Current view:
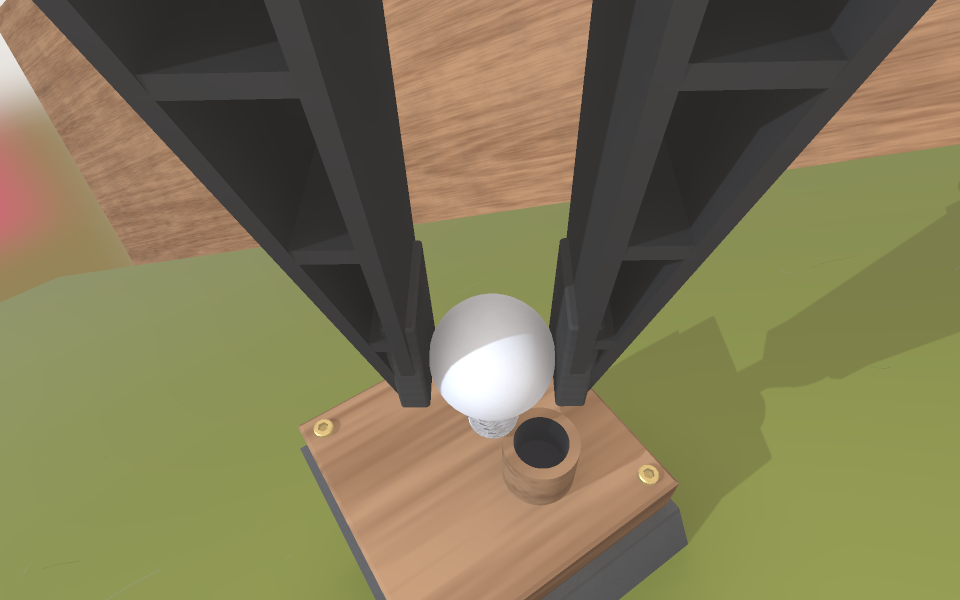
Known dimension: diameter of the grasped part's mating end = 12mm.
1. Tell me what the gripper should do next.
Swing the grasped part's back end 4° away from the viewer, pivoting on its leading end. Shift the grasped part 11.5 mm to the right and 4.6 mm toward the viewer. Then slide it straight in.
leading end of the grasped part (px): [493, 415]
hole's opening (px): [541, 442]
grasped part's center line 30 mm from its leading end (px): [492, 348]
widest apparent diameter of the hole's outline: 57 px
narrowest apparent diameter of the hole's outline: 51 px
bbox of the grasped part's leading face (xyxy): [468, 393, 517, 439]
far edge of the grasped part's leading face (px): [494, 393]
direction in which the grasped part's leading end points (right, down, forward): [0.02, 0.59, 0.80]
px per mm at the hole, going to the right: 4.4
